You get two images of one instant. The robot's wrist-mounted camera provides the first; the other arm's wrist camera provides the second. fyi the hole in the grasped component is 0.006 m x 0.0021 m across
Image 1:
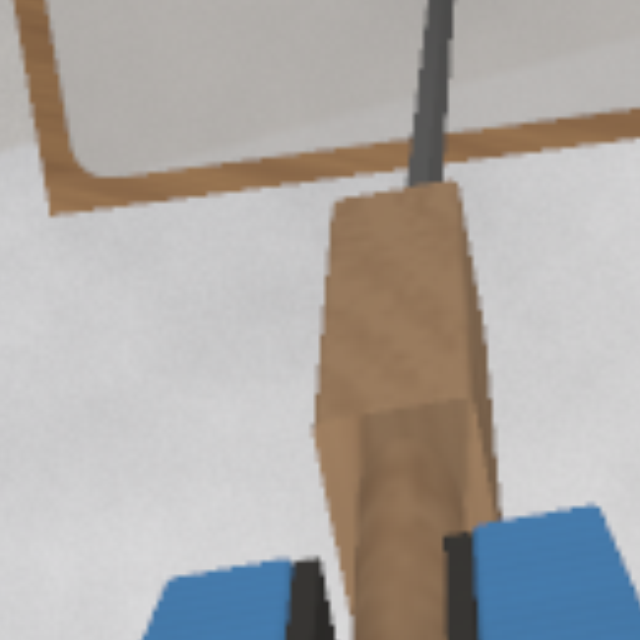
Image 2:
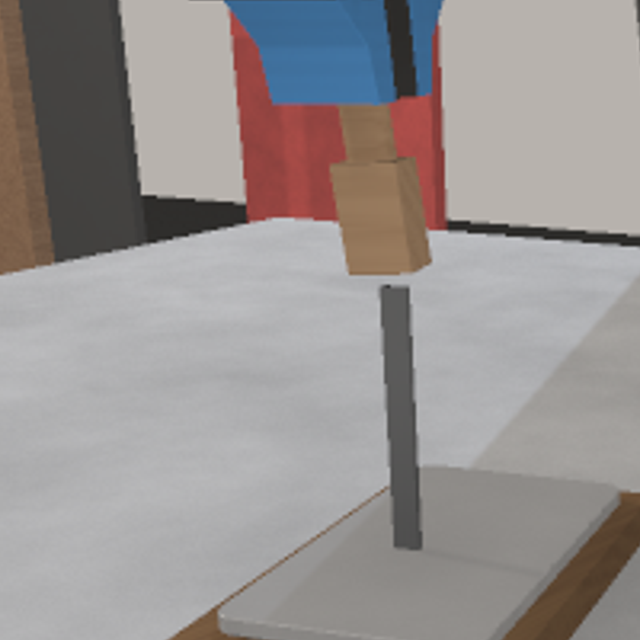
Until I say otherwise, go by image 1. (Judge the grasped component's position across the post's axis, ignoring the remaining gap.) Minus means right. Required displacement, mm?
-0.6 mm
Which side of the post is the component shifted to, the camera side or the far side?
The far side, 1.2 mm.
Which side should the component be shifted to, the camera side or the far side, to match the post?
The camera side, 1.2 mm.
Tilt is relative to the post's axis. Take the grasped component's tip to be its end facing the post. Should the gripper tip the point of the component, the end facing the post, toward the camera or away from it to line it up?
Away from it
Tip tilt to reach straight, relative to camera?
4° away from the camera.
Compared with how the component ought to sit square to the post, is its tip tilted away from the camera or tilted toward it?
Toward it
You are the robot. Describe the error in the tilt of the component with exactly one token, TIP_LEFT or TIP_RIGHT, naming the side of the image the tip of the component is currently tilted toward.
TIP_LEFT
